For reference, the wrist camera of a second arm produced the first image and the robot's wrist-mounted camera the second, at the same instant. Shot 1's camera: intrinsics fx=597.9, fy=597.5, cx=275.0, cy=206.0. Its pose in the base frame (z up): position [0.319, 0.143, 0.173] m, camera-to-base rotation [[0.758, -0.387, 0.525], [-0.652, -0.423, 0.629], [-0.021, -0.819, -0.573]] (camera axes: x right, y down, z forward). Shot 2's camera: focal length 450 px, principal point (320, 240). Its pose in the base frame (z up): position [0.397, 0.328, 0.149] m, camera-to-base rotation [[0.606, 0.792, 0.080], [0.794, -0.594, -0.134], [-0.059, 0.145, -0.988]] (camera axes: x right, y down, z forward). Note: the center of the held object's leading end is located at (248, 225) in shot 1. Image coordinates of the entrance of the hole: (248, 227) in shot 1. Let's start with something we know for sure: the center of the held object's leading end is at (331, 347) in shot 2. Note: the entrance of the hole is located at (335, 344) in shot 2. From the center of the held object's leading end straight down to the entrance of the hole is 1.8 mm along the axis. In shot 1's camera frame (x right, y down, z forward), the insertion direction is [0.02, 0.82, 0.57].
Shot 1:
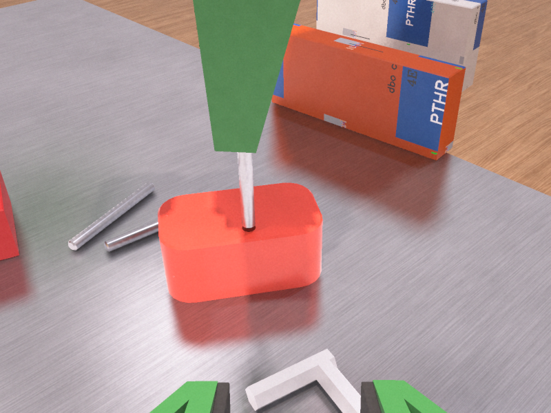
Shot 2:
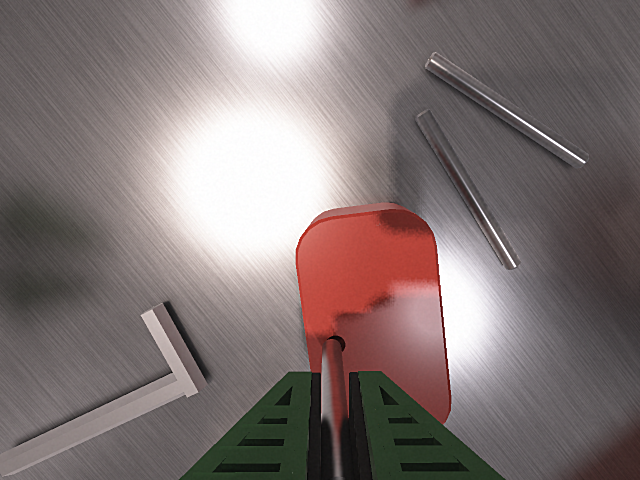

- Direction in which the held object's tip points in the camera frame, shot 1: [0.02, 0.85, 0.53]
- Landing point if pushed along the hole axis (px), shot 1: (249, 229)
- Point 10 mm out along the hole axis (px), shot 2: (334, 359)
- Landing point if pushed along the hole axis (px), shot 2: (331, 344)
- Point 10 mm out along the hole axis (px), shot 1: (247, 207)
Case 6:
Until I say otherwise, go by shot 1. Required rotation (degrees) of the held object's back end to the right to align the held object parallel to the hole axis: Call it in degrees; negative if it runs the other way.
0
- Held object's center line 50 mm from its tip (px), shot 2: (336, 462)
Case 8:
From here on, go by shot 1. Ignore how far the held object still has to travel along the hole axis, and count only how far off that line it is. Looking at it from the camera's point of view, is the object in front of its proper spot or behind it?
front
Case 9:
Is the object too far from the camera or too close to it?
Too close to the camera, by 1.0 mm.
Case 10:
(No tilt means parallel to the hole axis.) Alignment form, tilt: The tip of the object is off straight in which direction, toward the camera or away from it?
The tip is off straight by 3° toward the camera.
